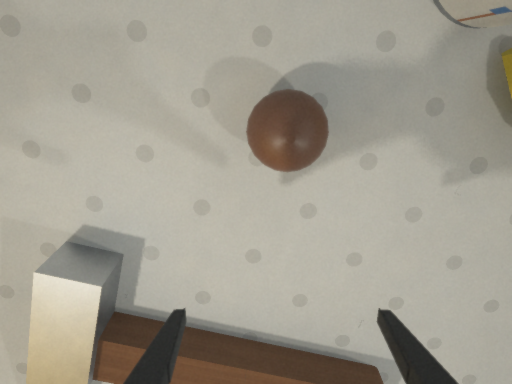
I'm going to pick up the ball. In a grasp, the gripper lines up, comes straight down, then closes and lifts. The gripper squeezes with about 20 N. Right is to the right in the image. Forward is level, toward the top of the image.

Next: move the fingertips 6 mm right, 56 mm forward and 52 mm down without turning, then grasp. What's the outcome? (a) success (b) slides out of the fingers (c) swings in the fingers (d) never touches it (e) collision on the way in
a

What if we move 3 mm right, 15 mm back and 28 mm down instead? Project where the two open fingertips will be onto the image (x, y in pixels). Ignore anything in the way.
(207, 302) and (361, 302)

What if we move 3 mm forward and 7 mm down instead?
(188, 296) and (372, 297)

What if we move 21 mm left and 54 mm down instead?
(161, 242) and (299, 242)

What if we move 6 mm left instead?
(169, 314) and (361, 315)
